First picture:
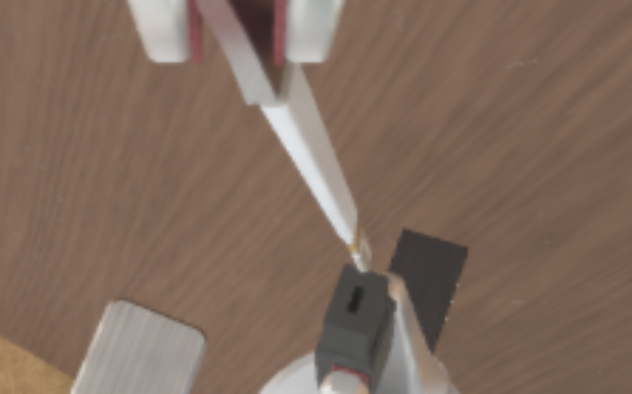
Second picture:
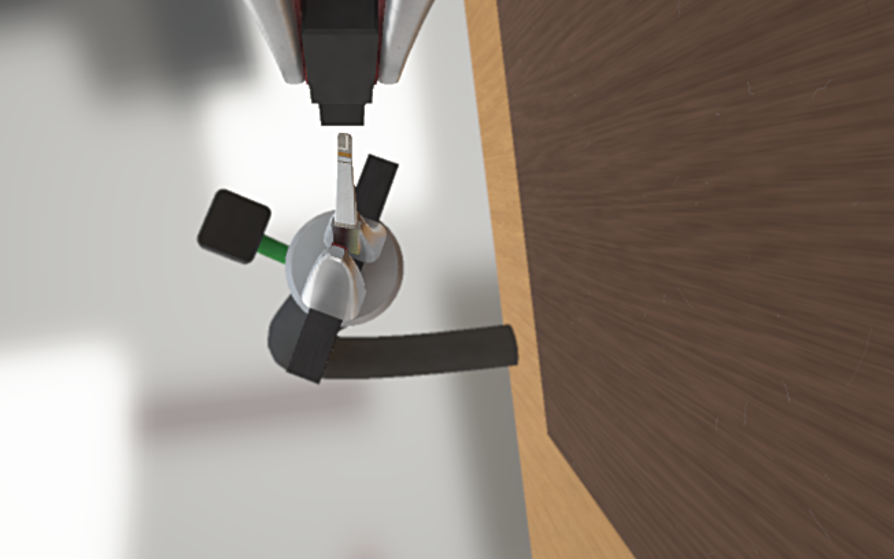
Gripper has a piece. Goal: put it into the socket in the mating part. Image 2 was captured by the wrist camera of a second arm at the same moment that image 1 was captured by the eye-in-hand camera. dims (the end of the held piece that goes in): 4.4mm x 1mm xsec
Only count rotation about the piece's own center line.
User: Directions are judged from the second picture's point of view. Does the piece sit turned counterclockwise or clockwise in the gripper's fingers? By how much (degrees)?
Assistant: counterclockwise, 10°
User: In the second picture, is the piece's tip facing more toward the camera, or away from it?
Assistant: toward
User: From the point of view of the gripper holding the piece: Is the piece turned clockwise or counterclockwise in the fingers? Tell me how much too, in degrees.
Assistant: clockwise, 10°
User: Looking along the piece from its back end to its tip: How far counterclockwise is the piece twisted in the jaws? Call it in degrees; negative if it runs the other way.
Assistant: -10
